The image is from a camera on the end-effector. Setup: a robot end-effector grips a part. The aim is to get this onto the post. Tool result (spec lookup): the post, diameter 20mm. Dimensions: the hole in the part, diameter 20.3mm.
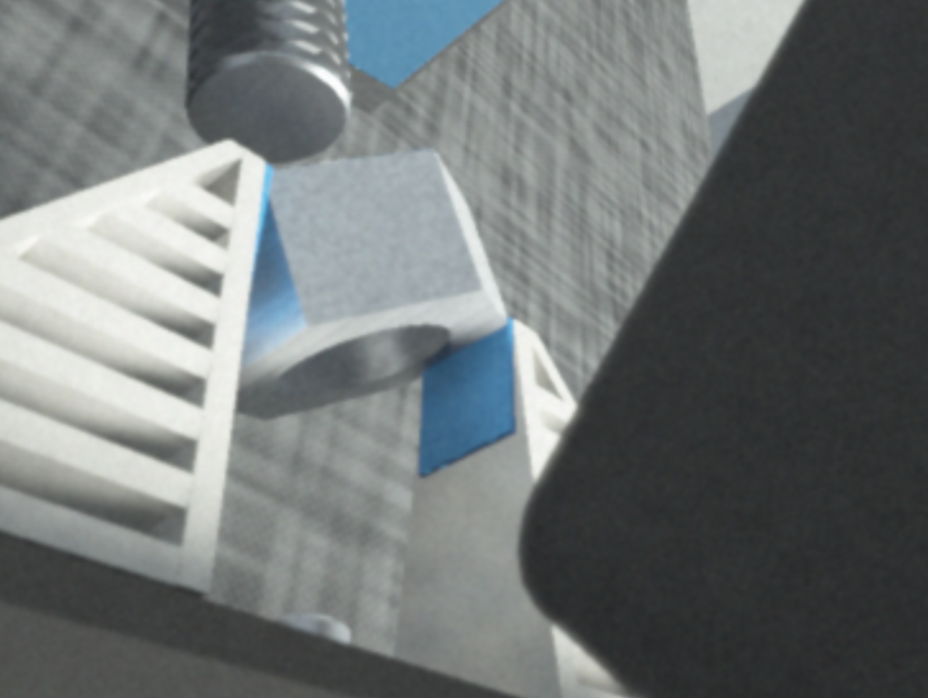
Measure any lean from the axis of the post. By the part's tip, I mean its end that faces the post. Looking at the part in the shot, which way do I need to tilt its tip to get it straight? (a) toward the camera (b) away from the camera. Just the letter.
b
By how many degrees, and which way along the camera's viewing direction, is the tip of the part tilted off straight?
11° toward the camera
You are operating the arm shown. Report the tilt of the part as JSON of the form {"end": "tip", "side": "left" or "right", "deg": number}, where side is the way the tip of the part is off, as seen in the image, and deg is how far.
{"end": "tip", "side": "left", "deg": 13}
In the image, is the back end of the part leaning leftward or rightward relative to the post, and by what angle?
Rightward, 13°
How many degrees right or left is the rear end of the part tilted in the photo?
13° right.
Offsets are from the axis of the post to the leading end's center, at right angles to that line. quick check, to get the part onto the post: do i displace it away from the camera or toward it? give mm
toward the camera, 4.3 mm
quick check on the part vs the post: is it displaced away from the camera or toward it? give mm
away from the camera, 4.3 mm
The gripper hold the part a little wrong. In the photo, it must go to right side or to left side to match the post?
Left side
